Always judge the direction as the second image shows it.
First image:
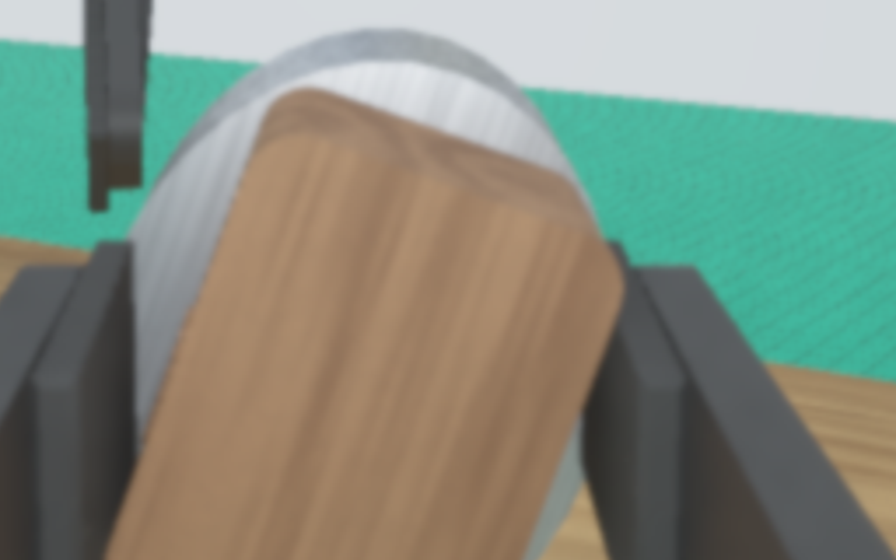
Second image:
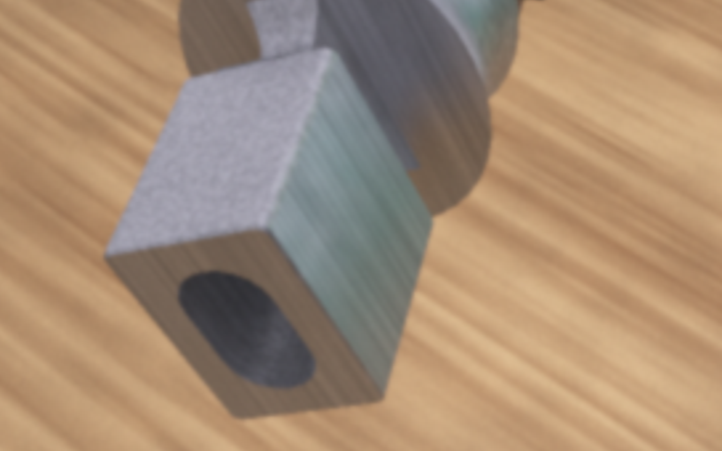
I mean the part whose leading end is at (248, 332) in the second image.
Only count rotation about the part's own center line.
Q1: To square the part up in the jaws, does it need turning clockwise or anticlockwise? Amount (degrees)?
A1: 20° clockwise
